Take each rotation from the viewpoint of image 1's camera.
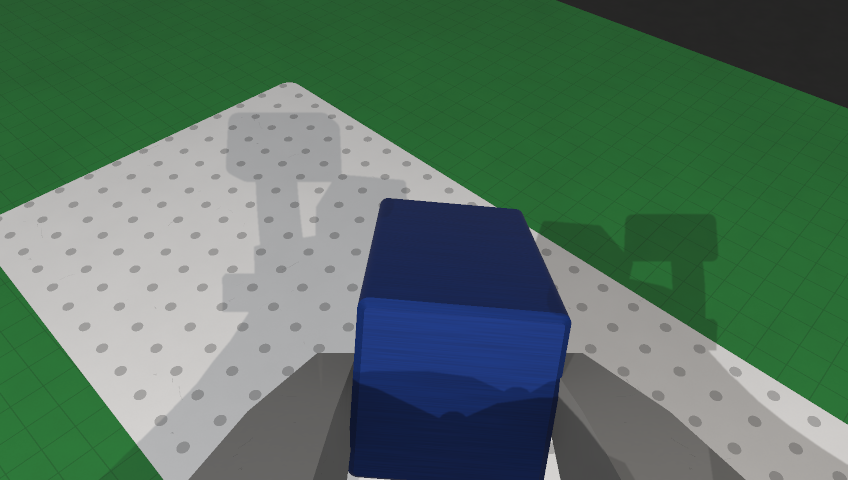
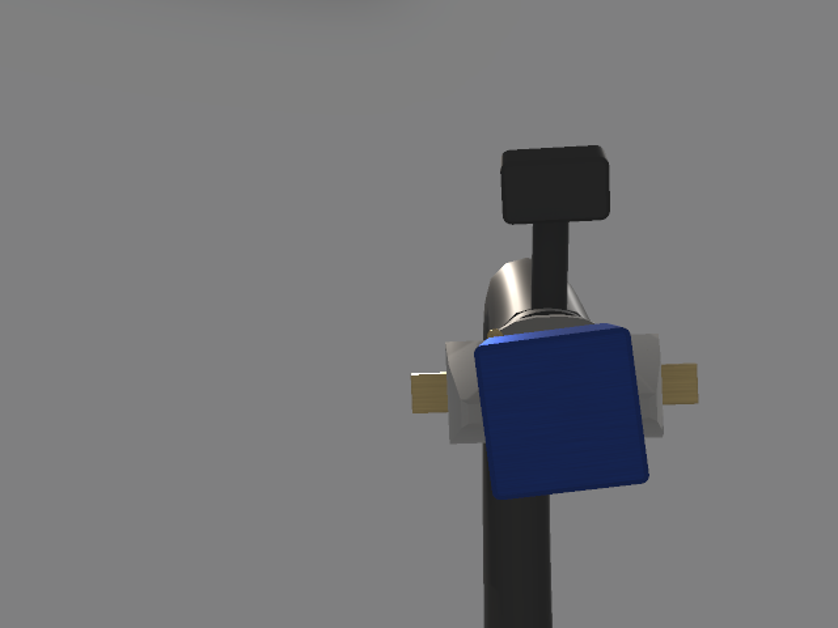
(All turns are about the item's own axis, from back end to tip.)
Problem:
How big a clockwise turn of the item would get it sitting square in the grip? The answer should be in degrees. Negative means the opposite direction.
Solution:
-5

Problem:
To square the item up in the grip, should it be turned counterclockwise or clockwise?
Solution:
Counterclockwise

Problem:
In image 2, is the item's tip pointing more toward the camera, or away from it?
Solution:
Toward
